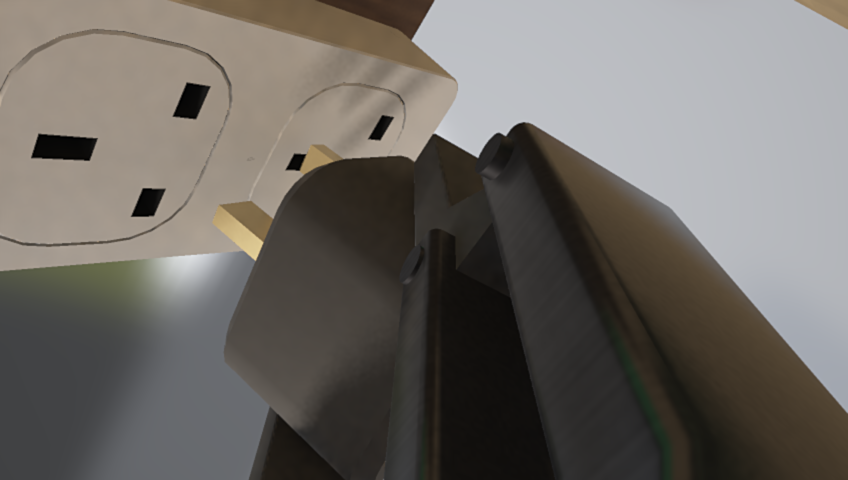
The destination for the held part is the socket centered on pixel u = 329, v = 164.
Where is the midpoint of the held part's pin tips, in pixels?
[258, 206]

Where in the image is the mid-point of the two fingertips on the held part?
[389, 284]

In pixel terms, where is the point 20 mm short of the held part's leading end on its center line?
[330, 264]

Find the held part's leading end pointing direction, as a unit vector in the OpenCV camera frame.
[-0.76, -0.56, 0.34]

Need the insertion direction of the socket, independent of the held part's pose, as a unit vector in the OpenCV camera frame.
[-0.61, -0.66, 0.43]

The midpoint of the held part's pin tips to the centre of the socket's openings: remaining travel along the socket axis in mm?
6.4 mm

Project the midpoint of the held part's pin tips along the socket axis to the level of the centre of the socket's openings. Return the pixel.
[243, 185]

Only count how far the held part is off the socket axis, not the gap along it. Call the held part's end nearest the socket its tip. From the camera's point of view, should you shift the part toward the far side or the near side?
The far side

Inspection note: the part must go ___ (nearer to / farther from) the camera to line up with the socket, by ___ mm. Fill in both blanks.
Farther from, 13.0 mm

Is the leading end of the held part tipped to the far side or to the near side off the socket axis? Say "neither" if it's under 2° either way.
near side

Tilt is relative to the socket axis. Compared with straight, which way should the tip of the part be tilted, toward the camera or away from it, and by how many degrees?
Away from the camera, 4°

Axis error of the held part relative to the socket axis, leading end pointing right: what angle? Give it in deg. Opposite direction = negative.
-11

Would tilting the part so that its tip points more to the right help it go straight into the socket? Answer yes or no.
yes
